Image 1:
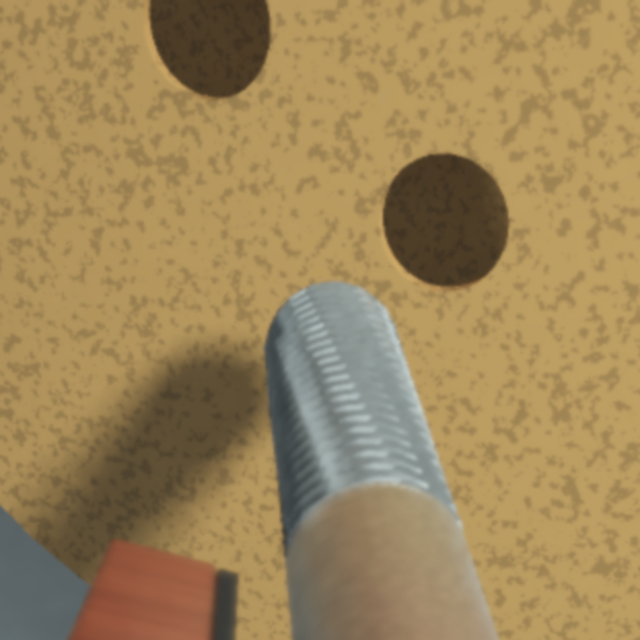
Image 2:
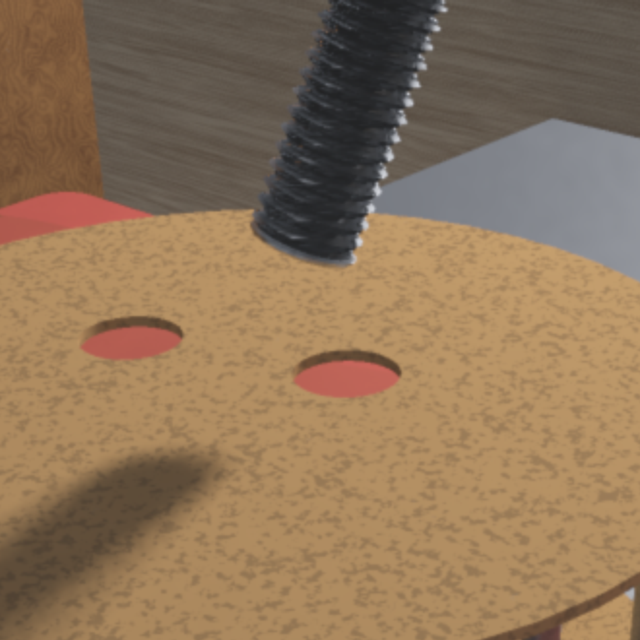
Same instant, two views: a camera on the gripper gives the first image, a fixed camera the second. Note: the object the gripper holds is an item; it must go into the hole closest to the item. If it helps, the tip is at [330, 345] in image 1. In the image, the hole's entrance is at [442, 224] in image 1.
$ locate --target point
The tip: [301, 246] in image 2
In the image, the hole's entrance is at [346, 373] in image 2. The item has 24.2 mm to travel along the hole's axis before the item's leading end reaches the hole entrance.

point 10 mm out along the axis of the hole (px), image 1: [424, 247]
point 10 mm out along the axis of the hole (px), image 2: [344, 312]
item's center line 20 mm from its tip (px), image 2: [348, 109]
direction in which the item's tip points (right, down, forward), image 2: [-0.35, 0.83, 0.43]
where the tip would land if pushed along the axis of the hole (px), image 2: [307, 400]
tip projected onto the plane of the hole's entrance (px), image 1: [383, 282]
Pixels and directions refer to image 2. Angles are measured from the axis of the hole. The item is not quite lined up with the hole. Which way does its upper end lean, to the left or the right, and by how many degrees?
To the right, 21°
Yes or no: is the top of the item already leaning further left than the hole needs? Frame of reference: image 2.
no
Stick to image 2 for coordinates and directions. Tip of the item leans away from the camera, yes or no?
No
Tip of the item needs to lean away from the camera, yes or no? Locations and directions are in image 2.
Yes
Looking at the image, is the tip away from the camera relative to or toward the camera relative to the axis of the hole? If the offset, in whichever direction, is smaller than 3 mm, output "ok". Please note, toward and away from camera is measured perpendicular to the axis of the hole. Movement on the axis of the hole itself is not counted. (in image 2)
toward
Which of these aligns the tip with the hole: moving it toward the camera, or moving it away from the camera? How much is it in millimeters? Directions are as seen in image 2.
9.2 mm away
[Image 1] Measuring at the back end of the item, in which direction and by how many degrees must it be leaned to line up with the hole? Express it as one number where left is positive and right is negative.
+21°
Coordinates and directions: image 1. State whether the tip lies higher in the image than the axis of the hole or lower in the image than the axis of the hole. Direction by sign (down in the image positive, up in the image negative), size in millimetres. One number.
+8.1
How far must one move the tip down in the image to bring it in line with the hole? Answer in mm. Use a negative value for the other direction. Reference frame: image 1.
-8.1
